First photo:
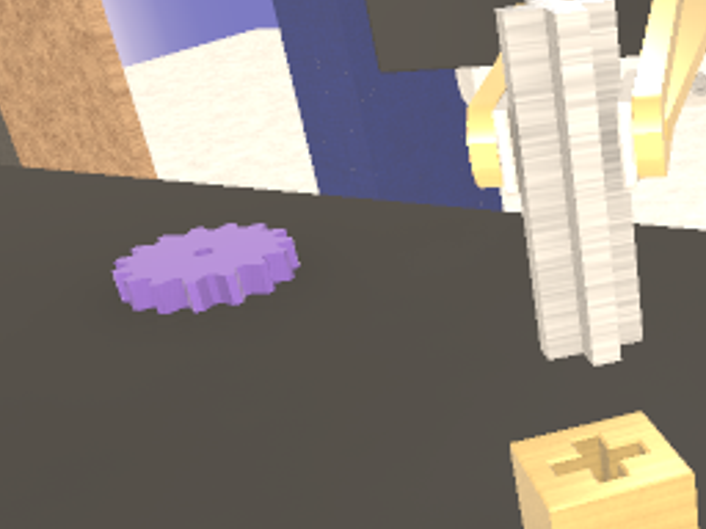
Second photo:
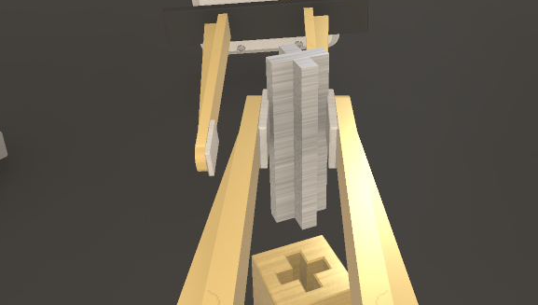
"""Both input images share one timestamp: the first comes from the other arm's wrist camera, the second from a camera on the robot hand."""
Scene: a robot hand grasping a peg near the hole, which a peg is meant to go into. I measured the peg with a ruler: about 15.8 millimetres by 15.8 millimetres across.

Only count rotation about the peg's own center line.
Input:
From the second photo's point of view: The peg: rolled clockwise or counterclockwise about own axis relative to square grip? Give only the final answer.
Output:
Counterclockwise
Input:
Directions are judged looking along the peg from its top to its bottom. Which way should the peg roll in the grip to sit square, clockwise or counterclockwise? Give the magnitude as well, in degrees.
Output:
Clockwise, 23 deg
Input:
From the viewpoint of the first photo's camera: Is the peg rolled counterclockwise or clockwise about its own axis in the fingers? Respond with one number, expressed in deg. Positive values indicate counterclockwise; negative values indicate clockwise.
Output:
23
